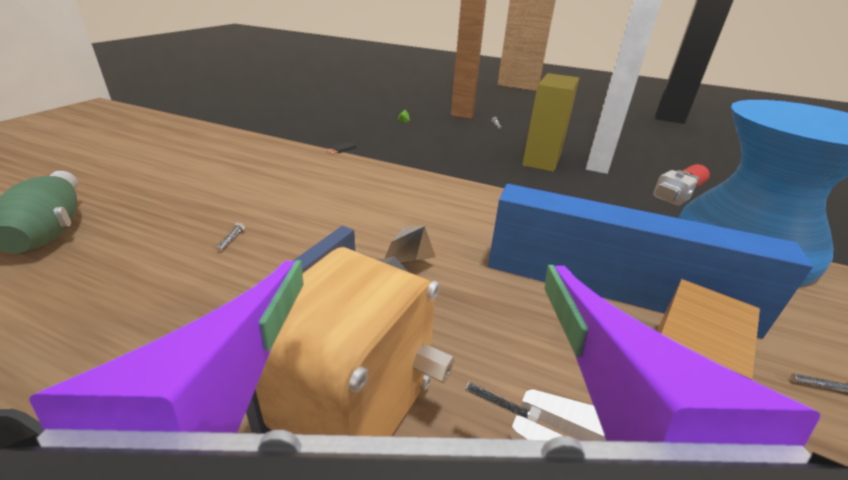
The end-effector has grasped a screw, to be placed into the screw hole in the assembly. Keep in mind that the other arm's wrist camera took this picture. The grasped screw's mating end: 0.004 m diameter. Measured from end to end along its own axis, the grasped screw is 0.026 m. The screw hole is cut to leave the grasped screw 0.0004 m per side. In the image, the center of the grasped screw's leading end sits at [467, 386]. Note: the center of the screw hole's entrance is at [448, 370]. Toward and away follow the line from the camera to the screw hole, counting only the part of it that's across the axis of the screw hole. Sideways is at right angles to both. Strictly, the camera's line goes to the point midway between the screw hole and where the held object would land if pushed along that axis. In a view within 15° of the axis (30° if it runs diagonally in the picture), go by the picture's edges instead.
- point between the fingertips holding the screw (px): [518, 412]
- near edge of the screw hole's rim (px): [447, 369]
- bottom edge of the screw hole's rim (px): [446, 376]
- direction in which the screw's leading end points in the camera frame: [-0.87, -0.31, 0.37]
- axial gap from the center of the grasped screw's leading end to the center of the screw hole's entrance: 8.6 mm
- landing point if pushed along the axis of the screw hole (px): [446, 375]
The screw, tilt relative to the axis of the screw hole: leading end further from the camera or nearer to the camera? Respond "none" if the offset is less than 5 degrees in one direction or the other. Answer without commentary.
none
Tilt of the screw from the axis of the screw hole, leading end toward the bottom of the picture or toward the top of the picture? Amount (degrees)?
0.1 degrees up
